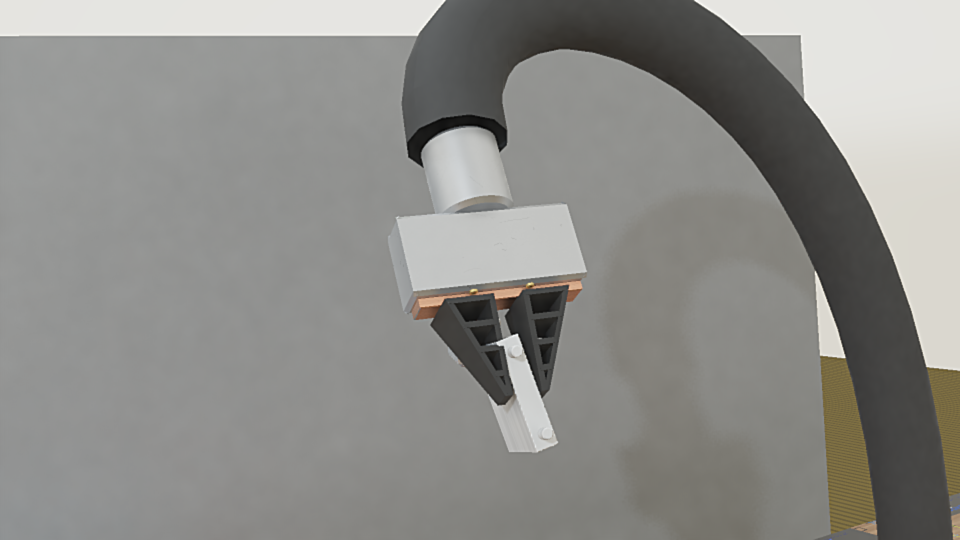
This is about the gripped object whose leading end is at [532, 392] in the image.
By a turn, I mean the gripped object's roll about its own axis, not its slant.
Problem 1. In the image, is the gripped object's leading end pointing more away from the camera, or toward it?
toward
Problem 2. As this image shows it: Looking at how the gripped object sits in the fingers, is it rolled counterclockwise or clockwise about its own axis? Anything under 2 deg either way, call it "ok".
counterclockwise
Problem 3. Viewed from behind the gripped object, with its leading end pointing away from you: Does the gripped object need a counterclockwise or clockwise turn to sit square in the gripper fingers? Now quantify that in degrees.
counterclockwise, 13.0 deg
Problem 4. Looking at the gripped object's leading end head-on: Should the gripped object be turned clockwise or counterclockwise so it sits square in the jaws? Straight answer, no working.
clockwise
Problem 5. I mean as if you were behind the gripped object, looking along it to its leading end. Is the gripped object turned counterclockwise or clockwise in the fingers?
clockwise
